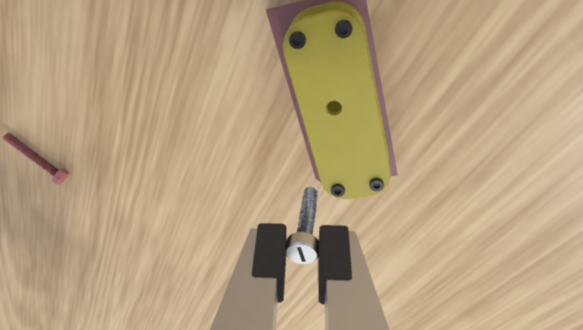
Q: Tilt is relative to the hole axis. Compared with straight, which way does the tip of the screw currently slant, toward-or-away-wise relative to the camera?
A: Toward the camera

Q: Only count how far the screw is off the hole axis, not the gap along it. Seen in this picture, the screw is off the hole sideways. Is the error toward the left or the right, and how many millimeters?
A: Toward the left, 2.9 mm

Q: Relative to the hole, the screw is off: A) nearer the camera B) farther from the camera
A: B
